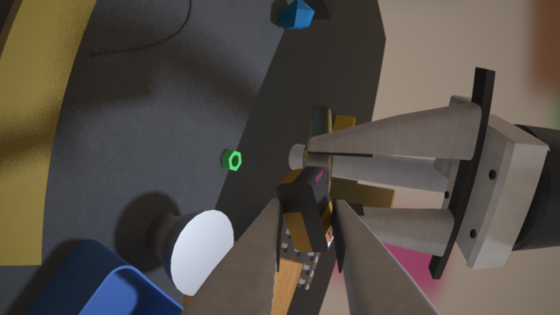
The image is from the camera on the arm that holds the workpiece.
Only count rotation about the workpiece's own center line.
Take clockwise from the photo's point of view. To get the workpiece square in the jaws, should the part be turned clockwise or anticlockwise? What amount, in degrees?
Clockwise, 18 degrees
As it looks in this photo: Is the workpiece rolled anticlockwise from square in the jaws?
Yes
